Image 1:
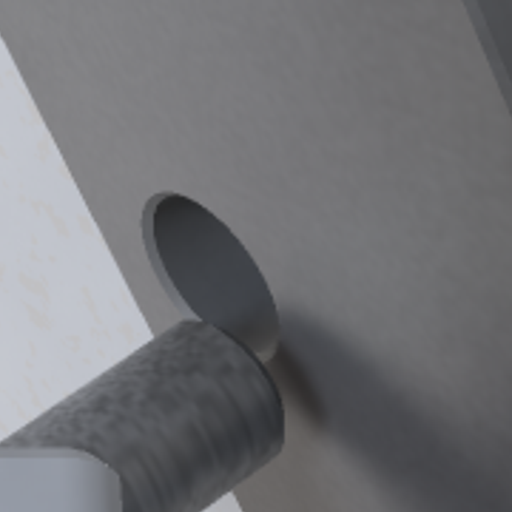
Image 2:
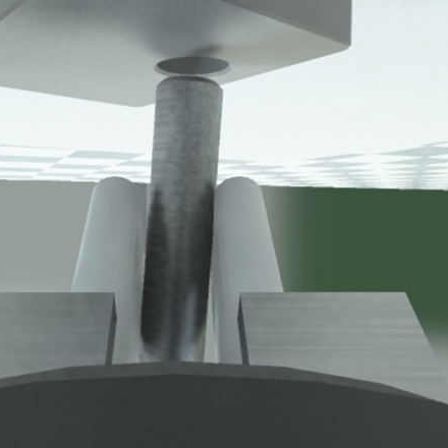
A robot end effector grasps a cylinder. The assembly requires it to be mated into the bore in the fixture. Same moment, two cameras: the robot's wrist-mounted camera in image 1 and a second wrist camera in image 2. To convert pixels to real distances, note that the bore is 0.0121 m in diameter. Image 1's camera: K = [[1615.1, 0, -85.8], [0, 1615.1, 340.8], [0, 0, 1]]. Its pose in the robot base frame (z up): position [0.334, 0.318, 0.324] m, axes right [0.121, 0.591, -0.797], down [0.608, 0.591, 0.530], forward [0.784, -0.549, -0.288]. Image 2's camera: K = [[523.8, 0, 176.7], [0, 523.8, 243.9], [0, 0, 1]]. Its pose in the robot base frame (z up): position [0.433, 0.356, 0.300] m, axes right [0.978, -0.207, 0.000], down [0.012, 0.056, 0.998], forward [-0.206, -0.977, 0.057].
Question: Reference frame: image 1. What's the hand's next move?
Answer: Tilt the cylinder's rear end 3.8° away from the camera, pivoting on its leading end. Shift the cylinder 6 mm up in the image and 3 mm away from the camera. Then slide it straight in.
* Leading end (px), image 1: (235, 383)
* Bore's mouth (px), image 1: (208, 279)
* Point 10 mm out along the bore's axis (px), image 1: (91, 360)
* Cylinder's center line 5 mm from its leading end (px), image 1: (176, 424)
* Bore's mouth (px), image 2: (193, 68)
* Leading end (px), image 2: (190, 83)
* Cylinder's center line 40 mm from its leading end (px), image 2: (172, 339)
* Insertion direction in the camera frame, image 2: [0.00, -1.00, -0.06]
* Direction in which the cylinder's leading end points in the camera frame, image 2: [0.07, -1.00, -0.05]
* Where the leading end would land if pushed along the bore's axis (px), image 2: (190, 55)
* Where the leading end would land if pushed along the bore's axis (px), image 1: (282, 348)
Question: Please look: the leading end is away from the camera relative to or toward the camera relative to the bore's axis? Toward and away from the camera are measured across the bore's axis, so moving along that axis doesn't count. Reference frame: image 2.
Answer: Toward
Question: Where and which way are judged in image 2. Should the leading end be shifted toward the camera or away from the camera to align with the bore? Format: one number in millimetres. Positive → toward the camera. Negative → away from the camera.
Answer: -7
